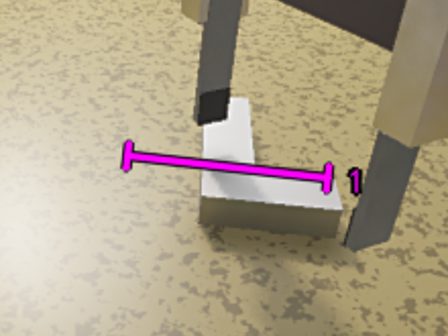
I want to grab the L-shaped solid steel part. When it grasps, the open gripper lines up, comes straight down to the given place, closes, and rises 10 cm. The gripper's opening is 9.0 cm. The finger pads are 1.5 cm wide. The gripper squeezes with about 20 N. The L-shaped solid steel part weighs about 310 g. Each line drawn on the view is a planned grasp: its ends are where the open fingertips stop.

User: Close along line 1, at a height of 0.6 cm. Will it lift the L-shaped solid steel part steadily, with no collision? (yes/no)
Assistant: yes
